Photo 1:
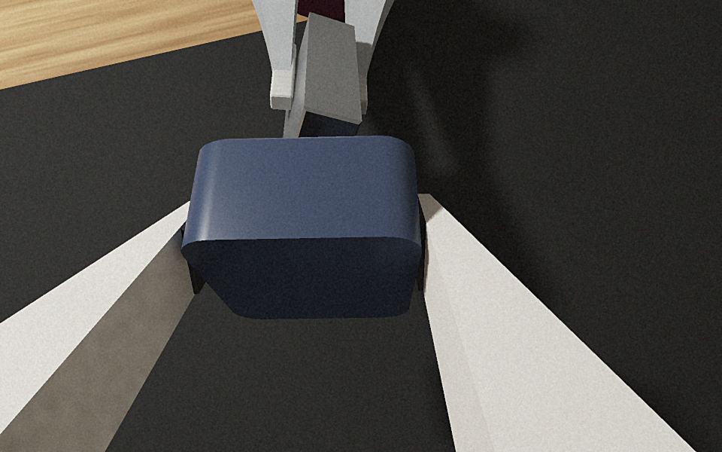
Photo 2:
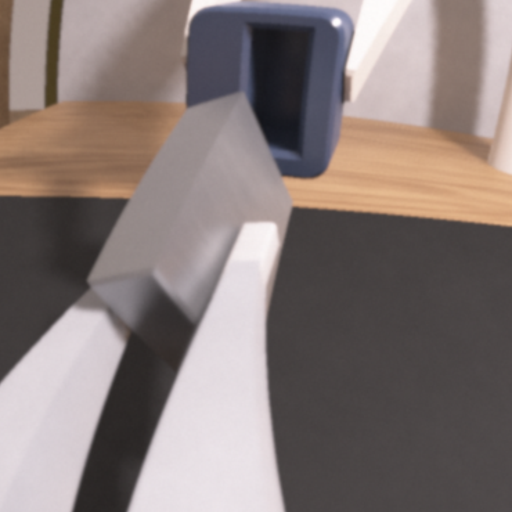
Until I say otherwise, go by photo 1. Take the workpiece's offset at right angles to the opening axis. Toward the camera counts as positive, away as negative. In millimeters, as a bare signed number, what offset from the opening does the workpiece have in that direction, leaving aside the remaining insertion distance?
-13.5

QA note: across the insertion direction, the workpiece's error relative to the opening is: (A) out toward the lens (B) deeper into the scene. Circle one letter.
B

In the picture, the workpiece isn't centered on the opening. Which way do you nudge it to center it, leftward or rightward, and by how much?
Leftward, 5.3 mm

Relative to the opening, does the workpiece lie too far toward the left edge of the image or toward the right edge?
It lies too far toward the right edge.

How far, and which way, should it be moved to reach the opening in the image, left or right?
5.3 mm left

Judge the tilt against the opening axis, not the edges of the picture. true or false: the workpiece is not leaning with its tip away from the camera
true
